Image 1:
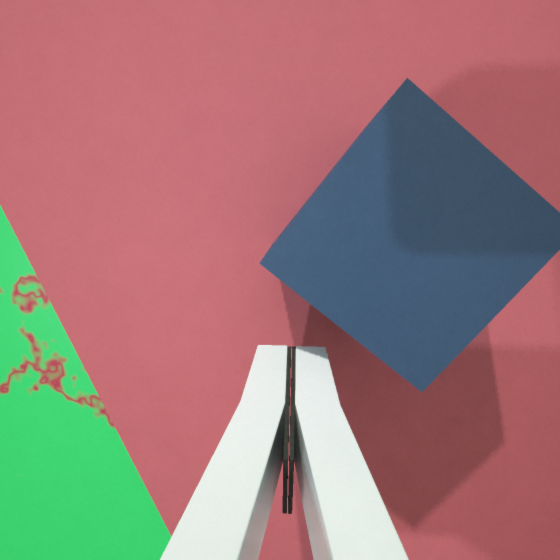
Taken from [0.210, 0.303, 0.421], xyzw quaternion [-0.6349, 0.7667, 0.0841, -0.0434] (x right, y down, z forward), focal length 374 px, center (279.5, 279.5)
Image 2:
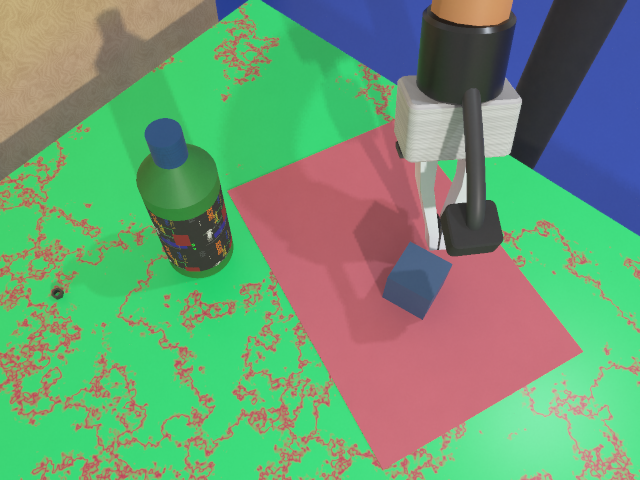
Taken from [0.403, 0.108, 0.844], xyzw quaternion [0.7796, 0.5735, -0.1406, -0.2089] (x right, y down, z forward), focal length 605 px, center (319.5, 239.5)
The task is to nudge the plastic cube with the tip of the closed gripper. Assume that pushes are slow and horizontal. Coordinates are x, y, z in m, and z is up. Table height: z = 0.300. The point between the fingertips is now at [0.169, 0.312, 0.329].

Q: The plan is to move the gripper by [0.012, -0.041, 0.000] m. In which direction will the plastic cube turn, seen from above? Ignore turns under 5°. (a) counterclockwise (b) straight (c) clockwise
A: a

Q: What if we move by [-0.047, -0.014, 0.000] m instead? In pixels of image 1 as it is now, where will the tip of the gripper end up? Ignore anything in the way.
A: [371, 520]
